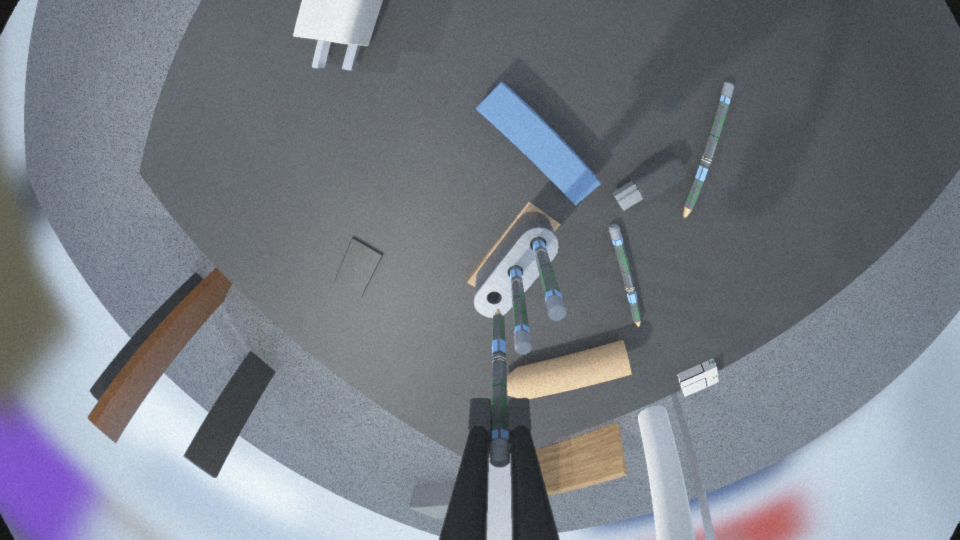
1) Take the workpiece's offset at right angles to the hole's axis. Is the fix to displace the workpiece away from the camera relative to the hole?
Yes
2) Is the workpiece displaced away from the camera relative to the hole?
No
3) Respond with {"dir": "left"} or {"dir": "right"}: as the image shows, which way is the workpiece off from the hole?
{"dir": "right"}
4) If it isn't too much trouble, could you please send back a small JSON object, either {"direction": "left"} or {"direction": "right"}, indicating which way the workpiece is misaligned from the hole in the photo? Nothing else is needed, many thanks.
{"direction": "right"}
